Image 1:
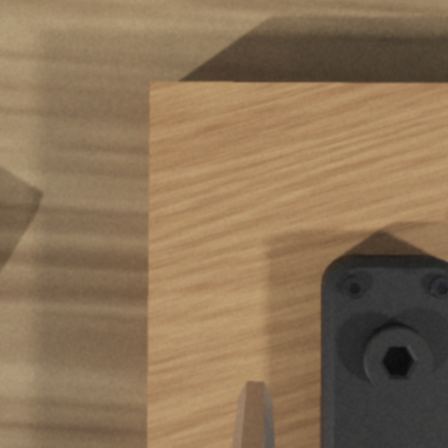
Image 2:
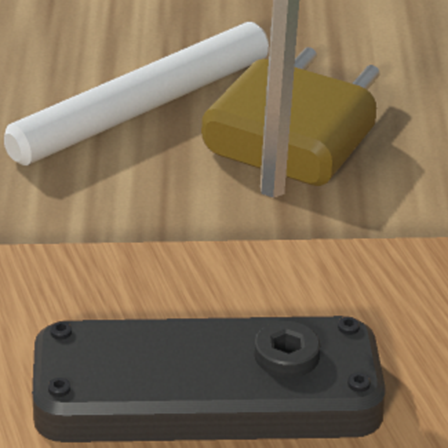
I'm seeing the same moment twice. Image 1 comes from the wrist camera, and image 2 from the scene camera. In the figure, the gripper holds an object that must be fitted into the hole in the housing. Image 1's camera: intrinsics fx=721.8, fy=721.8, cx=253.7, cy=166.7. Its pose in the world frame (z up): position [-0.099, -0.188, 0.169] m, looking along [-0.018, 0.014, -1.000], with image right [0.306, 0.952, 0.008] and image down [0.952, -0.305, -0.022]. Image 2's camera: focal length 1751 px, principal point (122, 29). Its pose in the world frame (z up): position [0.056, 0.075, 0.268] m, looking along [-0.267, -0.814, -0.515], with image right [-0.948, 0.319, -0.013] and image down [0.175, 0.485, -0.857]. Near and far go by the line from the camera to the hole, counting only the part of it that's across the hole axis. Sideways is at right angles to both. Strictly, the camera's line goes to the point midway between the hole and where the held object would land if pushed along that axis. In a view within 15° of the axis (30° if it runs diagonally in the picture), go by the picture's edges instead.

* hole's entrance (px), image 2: (287, 341)
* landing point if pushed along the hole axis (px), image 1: (254, 368)
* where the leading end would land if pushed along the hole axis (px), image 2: (269, 256)
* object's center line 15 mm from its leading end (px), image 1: (254, 422)
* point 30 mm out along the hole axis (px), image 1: (441, 412)
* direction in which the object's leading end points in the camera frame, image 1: [0.01, 0.05, 1.00]
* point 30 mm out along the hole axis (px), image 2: (293, 221)
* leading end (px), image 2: (272, 191)
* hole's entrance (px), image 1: (398, 361)
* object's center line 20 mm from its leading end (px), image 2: (278, 110)
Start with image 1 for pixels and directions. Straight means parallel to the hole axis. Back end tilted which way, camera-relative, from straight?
Toward the camera.
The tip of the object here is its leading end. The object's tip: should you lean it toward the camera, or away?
toward
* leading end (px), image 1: (255, 395)
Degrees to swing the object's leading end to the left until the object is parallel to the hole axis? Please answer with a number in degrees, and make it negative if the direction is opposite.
0.3
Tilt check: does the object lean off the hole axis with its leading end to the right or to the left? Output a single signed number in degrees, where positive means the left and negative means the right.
-0.3
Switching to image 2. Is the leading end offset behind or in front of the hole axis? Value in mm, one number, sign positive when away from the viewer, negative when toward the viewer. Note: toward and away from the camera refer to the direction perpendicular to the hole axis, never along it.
27
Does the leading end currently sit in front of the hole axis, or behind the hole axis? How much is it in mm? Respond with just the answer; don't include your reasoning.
27 mm behind
